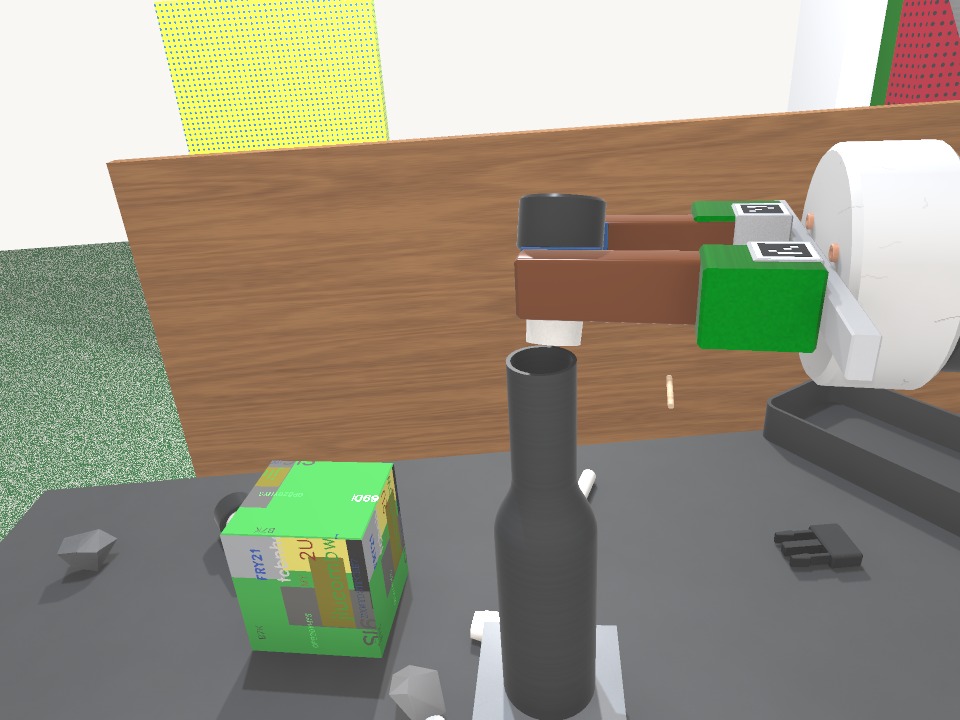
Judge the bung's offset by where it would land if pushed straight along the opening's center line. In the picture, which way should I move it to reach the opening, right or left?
left

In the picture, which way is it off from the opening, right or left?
right

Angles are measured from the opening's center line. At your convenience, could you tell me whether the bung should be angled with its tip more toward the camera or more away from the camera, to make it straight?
Away

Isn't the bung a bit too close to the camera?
No

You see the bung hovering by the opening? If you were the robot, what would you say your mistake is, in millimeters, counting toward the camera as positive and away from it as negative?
-2.8 mm

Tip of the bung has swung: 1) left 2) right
1

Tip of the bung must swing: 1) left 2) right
2
